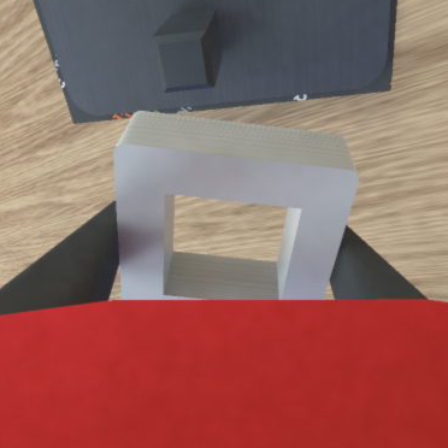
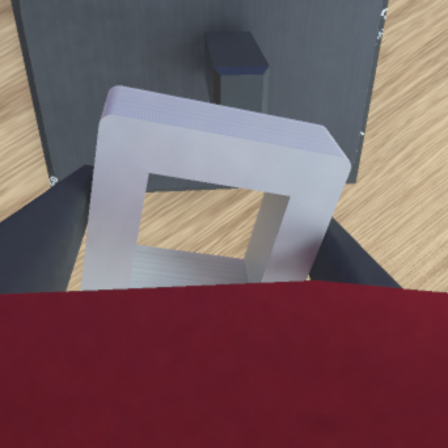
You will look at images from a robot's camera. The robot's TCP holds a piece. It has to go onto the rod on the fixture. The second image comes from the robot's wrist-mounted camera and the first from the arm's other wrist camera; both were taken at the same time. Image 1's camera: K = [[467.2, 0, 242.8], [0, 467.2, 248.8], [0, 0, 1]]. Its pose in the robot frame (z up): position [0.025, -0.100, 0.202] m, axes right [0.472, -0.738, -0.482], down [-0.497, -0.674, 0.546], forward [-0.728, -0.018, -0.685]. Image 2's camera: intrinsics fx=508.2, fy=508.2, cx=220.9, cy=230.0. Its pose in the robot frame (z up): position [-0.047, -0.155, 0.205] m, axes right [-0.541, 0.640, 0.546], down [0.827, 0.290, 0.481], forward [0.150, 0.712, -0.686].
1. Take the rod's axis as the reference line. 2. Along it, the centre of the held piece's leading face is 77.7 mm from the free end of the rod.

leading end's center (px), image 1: (230, 212)
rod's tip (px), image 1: (183, 64)
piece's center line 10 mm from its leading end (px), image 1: (228, 245)
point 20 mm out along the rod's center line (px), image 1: (174, 82)
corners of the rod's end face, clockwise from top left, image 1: (158, 44), (200, 39), (207, 83), (166, 88)
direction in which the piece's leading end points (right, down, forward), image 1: [0.02, -0.61, 0.80]
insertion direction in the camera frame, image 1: [0.02, -0.58, 0.82]
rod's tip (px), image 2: (241, 96)
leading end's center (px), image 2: (201, 203)
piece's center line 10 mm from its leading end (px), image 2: (205, 234)
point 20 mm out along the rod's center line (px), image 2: (250, 121)
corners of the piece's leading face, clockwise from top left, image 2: (109, 82), (330, 126), (269, 293), (87, 271)
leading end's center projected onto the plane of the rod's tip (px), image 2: (185, 66)
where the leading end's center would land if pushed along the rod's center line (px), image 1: (241, 89)
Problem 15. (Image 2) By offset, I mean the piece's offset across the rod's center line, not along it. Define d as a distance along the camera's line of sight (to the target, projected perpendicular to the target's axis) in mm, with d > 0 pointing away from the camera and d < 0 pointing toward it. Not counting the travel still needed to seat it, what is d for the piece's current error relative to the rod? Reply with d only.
-13
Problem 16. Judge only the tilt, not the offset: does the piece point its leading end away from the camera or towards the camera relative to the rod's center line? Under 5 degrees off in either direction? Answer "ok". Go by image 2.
ok
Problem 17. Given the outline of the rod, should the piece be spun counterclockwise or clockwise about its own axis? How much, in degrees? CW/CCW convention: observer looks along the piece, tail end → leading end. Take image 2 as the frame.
13 degrees counterclockwise
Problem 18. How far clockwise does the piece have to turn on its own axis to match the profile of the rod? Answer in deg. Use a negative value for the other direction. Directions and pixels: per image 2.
-13
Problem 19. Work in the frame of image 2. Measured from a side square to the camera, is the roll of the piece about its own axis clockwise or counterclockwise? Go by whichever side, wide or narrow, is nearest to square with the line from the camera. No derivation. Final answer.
clockwise
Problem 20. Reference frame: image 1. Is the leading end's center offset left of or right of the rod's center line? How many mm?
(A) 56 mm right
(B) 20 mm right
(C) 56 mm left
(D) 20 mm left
B
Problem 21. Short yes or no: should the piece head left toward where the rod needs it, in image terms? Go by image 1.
Yes
